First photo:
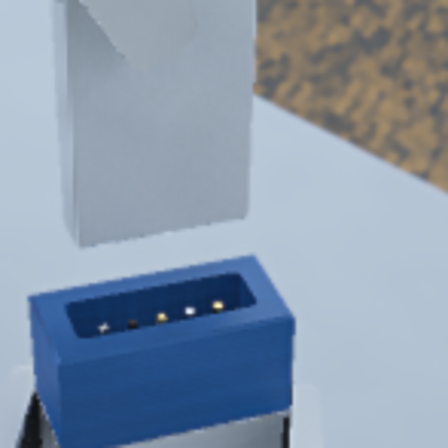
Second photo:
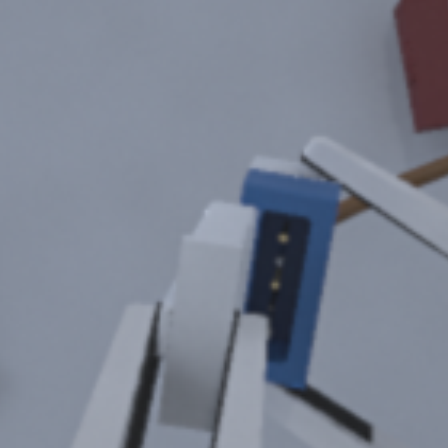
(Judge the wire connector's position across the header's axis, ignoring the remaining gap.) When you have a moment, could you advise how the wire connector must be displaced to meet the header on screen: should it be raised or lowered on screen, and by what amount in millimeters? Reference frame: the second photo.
Lowered, 2.4 mm
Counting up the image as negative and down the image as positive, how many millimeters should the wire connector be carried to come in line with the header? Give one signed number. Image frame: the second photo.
+2.4 mm
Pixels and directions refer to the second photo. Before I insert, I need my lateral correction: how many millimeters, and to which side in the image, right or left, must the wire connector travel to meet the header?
5.6 mm, right
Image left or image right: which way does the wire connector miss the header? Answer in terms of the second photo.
Image left
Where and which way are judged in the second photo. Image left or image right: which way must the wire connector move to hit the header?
Image right
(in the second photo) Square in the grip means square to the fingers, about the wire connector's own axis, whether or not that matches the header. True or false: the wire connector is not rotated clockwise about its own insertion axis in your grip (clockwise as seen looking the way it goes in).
False
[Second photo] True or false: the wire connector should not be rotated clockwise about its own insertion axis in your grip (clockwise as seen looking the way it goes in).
True
